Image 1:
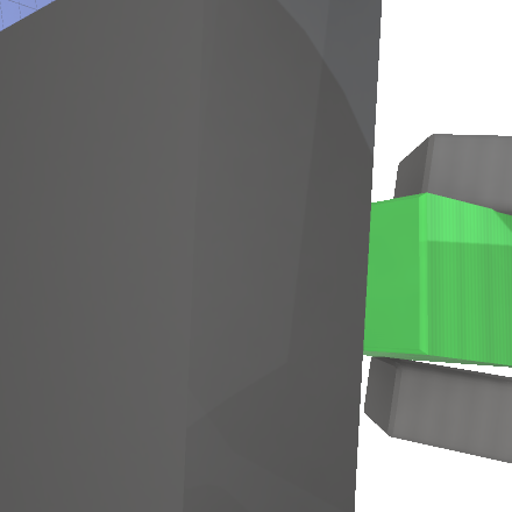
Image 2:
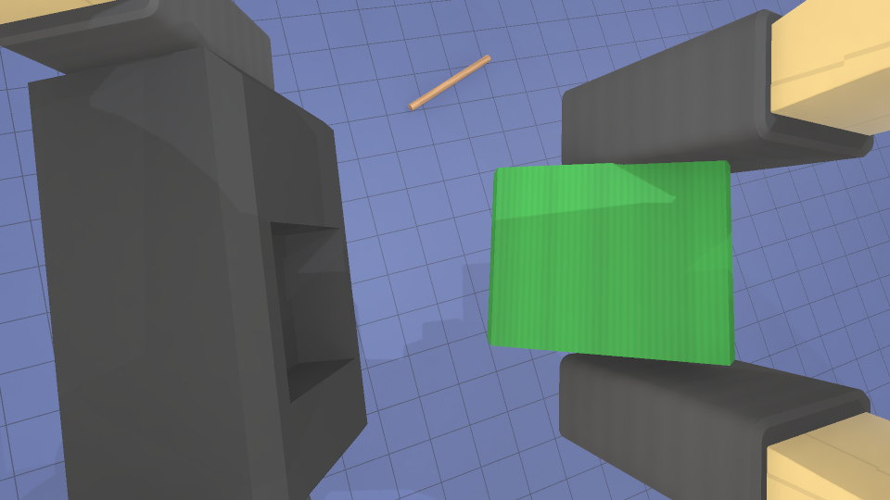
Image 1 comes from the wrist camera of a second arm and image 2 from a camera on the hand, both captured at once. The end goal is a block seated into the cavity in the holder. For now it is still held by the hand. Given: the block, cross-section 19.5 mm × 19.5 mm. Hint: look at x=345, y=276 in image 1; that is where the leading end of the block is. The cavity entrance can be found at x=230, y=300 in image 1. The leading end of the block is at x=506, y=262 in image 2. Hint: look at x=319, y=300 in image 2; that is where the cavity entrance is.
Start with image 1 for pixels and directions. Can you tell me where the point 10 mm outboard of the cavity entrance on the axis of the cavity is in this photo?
x=286, y=297
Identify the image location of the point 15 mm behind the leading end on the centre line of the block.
x=422, y=290
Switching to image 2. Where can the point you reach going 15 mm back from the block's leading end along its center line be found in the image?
x=630, y=265
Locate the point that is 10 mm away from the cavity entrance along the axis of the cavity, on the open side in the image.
x=391, y=292
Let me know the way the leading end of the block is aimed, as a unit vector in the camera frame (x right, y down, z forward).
[-0.95, -0.01, 0.32]
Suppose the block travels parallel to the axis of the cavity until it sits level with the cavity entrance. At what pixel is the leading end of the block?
x=323, y=283
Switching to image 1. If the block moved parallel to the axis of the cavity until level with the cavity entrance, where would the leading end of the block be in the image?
x=218, y=280
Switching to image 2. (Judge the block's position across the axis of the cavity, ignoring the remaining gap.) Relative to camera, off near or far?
Far
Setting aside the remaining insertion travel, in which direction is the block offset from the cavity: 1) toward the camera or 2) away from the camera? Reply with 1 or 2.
2
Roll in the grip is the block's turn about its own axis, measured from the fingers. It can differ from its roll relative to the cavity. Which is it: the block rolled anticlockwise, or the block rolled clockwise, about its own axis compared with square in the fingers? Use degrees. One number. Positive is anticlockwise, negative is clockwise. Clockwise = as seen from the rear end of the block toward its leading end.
-8
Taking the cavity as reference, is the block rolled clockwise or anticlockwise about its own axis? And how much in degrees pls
8 deg clockwise
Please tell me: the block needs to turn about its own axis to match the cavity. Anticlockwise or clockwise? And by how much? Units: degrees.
8 deg anticlockwise
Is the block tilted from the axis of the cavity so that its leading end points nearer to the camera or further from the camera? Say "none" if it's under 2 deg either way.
Further
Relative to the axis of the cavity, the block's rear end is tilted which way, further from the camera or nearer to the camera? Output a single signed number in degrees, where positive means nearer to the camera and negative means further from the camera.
9
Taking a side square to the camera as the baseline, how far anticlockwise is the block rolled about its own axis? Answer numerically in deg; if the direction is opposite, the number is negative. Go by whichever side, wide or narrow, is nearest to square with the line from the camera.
-5
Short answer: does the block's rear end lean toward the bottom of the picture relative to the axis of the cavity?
Yes
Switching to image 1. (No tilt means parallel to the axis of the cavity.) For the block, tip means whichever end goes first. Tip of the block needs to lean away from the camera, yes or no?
No
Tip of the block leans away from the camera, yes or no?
Yes
